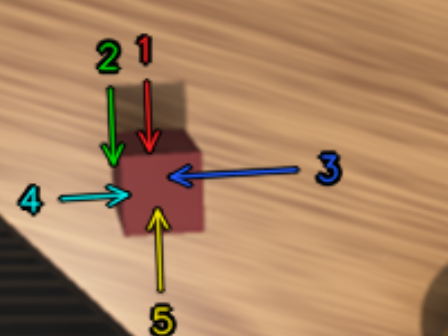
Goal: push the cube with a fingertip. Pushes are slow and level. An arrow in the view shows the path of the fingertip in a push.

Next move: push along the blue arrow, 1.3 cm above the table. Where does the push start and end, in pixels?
From [296, 169] to [171, 177]

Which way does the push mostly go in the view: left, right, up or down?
left

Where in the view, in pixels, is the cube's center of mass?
[155, 179]

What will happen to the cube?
It slides along with almost no turn.
